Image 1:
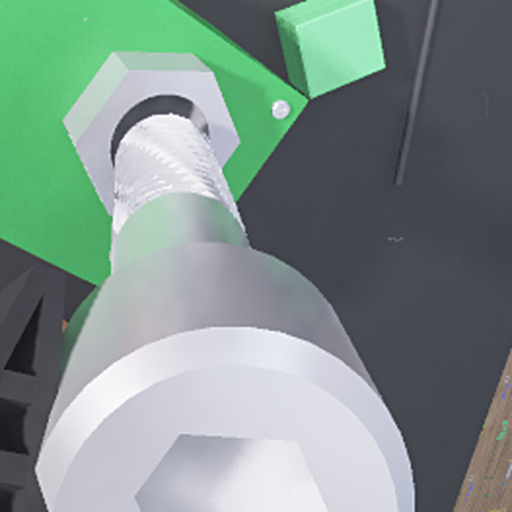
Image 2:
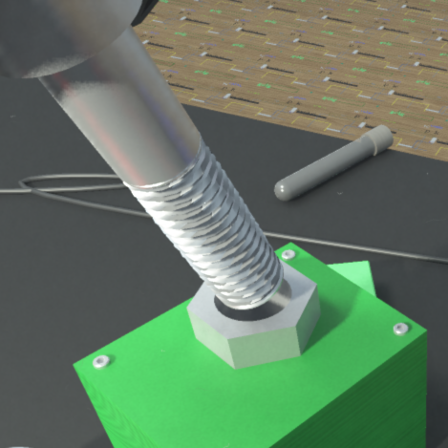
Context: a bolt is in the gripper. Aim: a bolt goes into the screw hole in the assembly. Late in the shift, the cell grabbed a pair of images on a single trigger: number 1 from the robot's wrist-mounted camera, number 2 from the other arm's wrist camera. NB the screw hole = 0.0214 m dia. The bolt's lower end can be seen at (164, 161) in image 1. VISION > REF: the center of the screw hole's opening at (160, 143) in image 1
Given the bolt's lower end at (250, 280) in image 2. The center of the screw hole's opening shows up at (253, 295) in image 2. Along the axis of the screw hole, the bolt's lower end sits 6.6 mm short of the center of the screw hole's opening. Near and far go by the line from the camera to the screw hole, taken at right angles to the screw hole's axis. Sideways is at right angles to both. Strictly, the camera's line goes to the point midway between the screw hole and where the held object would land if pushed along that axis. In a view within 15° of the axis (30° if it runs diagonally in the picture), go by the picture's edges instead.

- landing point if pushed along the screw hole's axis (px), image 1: (154, 147)
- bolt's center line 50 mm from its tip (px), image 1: (181, 263)
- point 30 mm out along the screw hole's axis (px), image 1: (215, 215)
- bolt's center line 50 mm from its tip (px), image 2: (155, 148)
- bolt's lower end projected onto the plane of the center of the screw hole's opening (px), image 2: (254, 298)
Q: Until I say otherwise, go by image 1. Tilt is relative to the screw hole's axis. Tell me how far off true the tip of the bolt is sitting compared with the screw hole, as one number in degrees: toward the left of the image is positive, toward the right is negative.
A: -7°
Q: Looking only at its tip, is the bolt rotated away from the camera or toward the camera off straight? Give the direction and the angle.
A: Away from the camera, 18°
